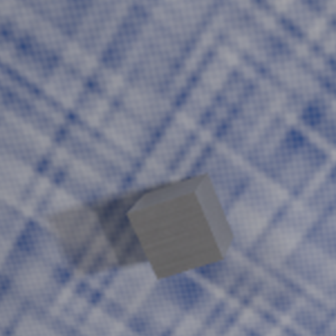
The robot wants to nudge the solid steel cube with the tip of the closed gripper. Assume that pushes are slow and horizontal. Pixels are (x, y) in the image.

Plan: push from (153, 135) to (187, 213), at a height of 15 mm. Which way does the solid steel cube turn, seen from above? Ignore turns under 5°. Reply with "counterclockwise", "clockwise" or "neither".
clockwise
